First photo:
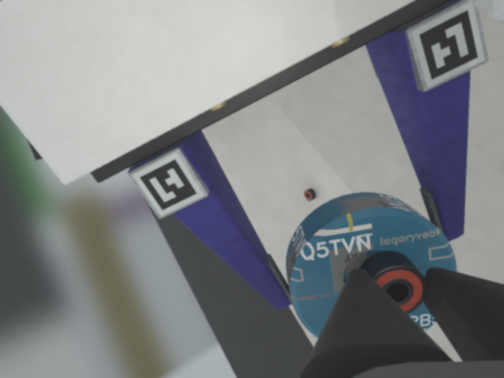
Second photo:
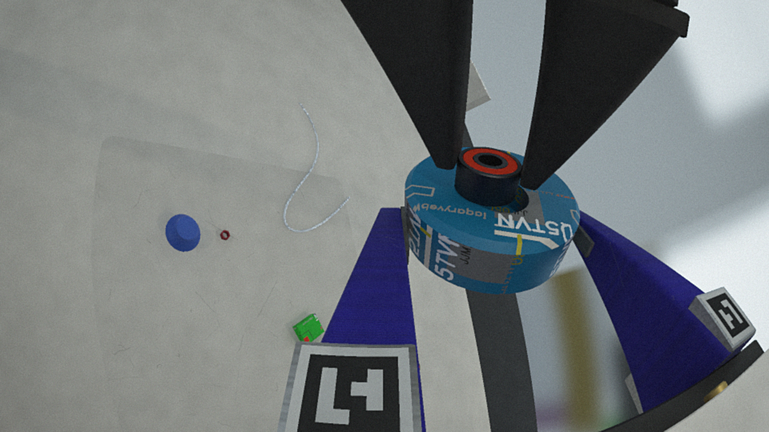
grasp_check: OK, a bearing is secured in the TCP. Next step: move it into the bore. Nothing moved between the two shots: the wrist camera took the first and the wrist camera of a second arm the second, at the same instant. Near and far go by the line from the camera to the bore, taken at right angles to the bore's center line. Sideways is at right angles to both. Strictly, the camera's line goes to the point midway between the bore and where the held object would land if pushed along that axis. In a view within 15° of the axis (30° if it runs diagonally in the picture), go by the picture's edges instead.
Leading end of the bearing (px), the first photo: x=385, y=275
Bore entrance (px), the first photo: x=371, y=275
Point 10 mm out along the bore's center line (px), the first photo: x=382, y=292
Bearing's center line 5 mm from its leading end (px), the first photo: x=390, y=284
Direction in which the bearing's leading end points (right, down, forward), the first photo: [0.00, -0.32, 0.95]
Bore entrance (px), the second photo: x=498, y=193
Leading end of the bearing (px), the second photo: x=485, y=188
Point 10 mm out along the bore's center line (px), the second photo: x=504, y=165
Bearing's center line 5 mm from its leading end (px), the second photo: x=487, y=174
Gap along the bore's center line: 0.9 mm
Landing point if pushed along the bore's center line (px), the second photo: x=484, y=190
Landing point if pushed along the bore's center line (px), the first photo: x=384, y=274
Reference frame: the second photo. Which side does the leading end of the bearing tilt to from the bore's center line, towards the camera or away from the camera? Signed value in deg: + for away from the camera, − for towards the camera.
-1
